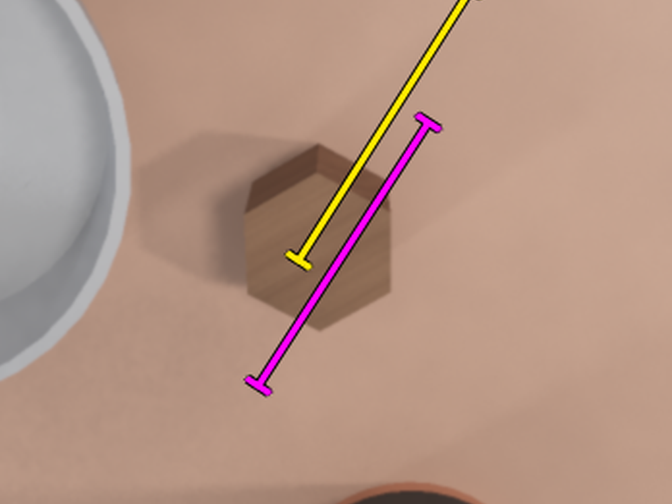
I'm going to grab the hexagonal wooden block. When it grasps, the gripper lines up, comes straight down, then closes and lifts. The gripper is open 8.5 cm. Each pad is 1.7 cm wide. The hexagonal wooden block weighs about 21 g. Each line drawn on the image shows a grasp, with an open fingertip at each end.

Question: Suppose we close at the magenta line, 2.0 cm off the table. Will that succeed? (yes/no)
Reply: yes
